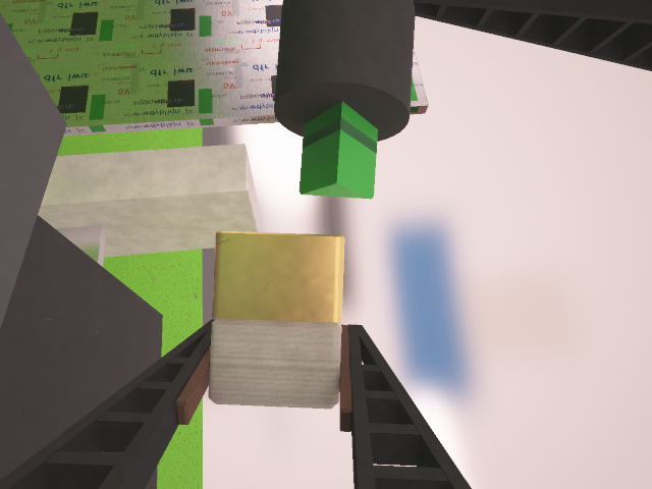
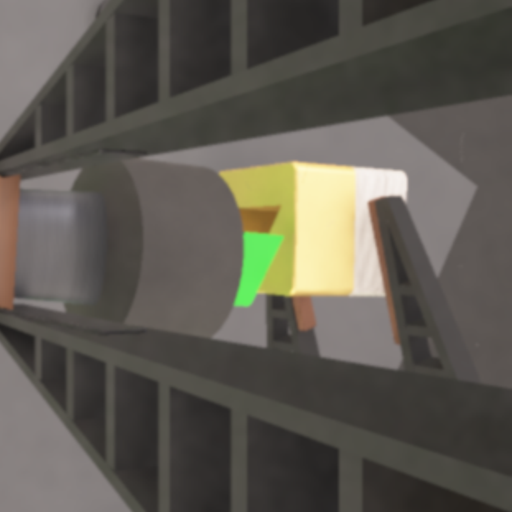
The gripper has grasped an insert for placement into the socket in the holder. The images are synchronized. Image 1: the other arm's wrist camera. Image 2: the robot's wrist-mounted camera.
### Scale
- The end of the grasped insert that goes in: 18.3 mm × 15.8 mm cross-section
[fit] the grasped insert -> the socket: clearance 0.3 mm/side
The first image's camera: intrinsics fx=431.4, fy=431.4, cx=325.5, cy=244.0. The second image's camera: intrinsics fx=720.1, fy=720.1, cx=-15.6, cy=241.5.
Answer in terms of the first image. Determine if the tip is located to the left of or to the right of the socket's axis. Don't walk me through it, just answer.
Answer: Right
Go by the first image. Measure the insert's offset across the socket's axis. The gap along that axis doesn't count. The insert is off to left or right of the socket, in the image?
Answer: Right
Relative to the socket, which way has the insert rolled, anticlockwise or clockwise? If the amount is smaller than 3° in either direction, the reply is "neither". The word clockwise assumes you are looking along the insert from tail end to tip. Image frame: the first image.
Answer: neither
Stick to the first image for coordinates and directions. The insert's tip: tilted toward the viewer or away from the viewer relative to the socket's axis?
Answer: Toward
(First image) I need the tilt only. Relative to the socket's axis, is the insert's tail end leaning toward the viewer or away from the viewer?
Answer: Away
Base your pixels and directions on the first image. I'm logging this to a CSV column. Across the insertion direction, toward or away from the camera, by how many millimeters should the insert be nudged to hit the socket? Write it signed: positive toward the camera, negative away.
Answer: -7.9
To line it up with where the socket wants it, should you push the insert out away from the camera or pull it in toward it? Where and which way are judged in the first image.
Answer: Push out
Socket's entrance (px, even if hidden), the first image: (287, 237)
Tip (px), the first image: (336, 192)
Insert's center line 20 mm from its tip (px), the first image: (341, 108)
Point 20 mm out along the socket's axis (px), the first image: (290, 157)
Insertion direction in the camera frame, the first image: [-0.04, 1.00, -0.04]
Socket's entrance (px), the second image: (251, 229)
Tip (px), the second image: (253, 259)
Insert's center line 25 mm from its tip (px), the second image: (163, 253)
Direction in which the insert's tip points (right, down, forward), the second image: [0.91, 0.06, 0.40]
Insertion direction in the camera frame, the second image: [0.93, 0.02, 0.37]
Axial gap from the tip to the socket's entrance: 10.3 mm
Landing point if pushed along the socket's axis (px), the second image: (287, 260)
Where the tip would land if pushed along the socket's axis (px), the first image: (334, 237)
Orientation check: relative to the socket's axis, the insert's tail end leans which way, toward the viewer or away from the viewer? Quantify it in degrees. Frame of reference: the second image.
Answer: 1.7° toward
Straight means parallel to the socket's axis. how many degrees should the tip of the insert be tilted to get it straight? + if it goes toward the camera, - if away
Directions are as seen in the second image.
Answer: +1.7°
